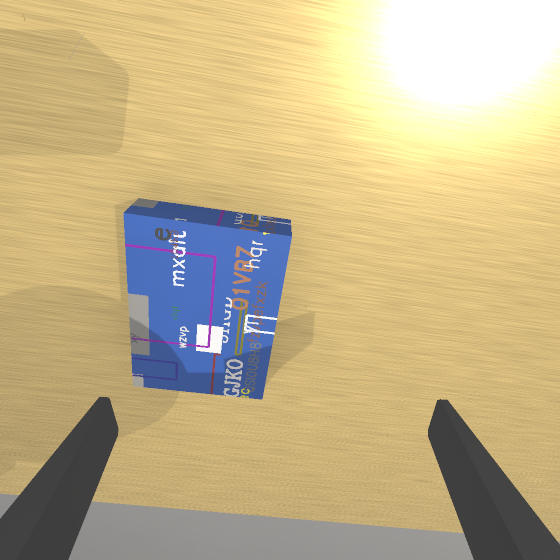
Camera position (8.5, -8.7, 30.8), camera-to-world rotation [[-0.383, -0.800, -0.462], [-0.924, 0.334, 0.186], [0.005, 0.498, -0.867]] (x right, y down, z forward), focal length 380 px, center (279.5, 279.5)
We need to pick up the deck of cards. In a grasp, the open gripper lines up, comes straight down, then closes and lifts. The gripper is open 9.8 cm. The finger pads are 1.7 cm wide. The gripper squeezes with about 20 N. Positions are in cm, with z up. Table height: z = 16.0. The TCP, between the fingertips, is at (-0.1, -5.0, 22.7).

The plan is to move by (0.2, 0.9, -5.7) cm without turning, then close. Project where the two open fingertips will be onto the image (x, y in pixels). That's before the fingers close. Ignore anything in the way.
(143, 311) and (365, 313)

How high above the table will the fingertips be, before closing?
1.0 cm

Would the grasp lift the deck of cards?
No.

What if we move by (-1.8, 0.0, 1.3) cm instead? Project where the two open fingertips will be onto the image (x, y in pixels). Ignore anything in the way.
(133, 487) and (459, 488)

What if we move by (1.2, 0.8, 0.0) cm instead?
(67, 393) and (398, 396)

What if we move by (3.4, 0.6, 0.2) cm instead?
(16, 345) and (387, 348)
